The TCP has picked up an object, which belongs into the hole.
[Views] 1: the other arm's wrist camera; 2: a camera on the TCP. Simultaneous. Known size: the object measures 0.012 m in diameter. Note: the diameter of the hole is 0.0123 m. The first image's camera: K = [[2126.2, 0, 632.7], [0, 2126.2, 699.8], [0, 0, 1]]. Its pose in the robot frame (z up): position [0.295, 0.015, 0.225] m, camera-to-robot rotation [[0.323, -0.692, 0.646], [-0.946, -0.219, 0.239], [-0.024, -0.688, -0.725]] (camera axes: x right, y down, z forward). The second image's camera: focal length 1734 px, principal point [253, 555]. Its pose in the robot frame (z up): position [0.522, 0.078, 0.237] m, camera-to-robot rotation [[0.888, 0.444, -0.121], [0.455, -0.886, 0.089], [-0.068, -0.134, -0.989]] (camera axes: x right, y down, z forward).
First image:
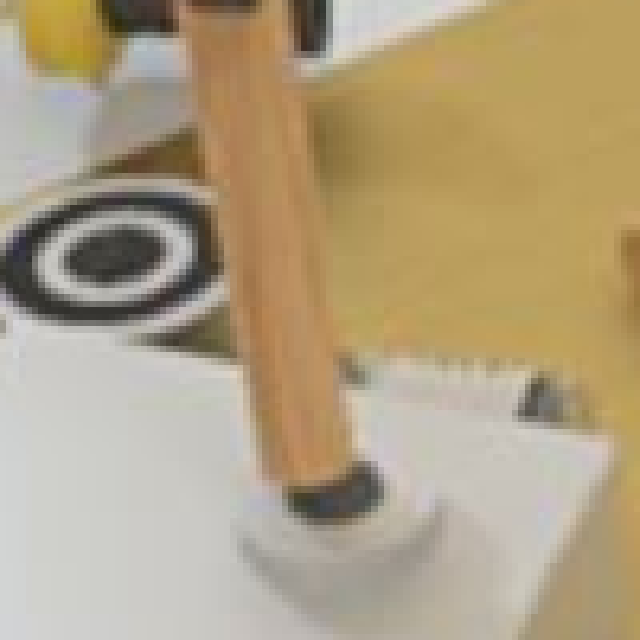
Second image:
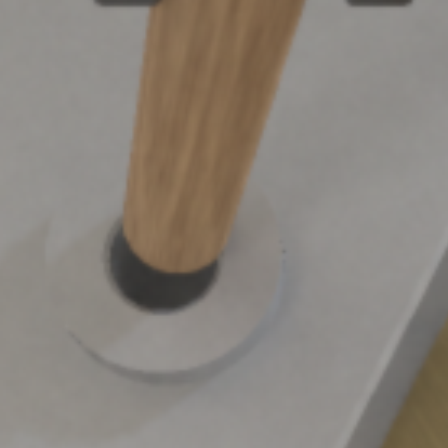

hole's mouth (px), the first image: [335, 489]
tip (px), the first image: [307, 463]
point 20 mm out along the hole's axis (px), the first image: [314, 361]
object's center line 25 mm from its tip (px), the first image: [277, 278]
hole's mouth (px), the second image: [162, 255]
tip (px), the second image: [176, 220]
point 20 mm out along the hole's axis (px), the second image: [139, 195]
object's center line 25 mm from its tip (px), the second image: [196, 135]
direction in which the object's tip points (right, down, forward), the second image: [-0.12, 0.14, 0.98]
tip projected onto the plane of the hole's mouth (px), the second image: [180, 229]
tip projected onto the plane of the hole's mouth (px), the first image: [310, 482]
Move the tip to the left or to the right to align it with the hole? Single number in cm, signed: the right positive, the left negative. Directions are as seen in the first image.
0.29
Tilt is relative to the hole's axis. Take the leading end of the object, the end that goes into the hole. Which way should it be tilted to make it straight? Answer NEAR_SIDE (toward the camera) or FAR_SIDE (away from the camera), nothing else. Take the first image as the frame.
FAR_SIDE
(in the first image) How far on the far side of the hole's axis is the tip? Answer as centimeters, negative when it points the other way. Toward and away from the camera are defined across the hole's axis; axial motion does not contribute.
0.21
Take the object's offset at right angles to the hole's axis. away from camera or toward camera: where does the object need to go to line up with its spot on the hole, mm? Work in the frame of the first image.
toward camera, 2.1 mm
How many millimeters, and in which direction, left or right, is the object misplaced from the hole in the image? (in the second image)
2.8 mm, right
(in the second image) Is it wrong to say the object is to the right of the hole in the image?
No
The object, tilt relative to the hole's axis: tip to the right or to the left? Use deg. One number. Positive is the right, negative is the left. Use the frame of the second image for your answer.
-10.0
